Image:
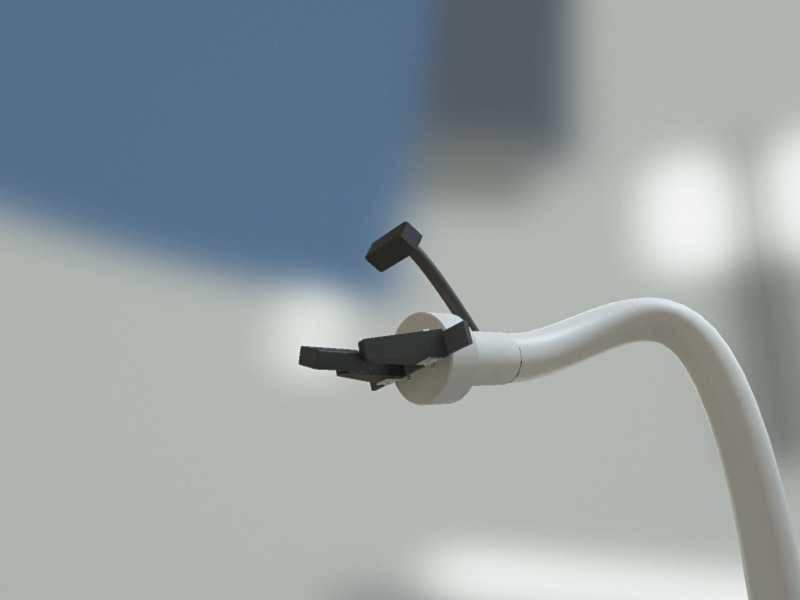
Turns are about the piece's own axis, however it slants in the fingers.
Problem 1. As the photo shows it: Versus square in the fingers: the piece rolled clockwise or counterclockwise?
clockwise

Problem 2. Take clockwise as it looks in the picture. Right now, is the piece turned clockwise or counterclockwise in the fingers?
clockwise

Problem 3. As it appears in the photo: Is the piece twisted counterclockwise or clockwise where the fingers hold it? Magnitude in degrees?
27 deg clockwise

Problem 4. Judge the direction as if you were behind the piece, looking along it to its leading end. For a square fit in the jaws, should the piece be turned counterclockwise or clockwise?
clockwise
